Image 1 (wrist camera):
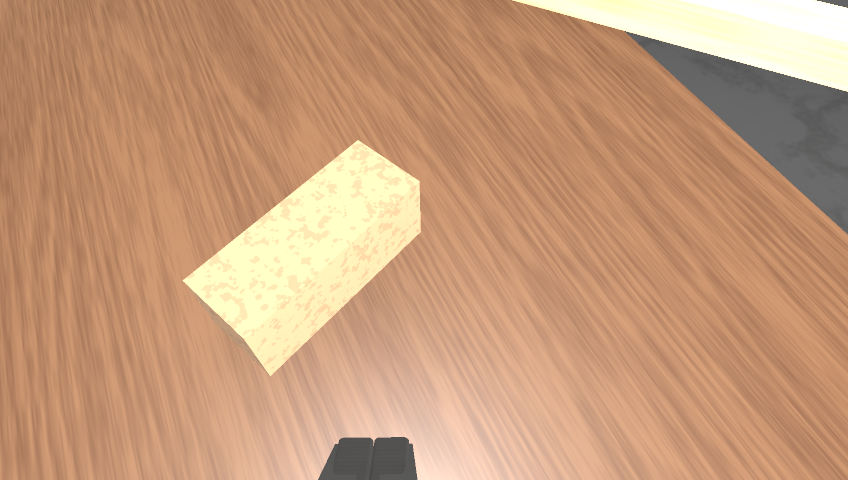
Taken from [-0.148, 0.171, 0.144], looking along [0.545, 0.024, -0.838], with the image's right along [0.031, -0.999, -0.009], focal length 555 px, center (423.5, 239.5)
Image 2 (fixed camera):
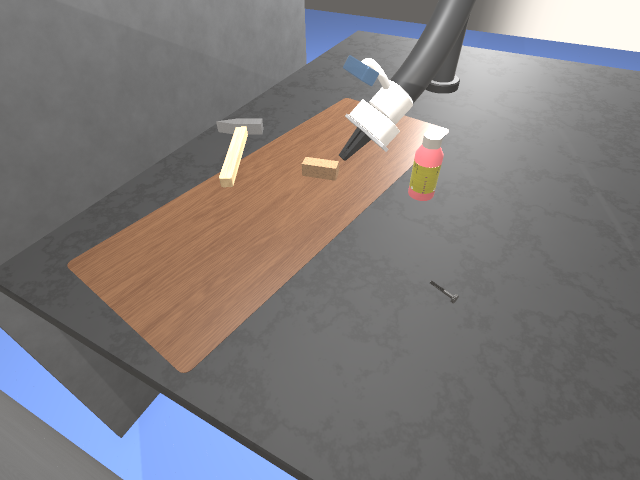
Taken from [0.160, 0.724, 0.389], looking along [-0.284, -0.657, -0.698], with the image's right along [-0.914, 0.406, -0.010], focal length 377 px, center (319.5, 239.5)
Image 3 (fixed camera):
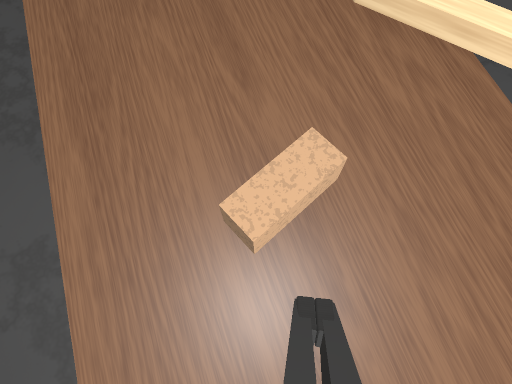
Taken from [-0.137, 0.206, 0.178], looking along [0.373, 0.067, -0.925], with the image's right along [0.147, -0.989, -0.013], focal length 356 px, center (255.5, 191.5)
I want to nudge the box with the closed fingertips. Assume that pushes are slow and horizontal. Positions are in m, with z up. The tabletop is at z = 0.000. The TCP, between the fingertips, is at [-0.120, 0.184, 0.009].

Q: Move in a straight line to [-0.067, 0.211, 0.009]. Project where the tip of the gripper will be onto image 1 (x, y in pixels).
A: [295, 257]

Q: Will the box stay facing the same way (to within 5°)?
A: No
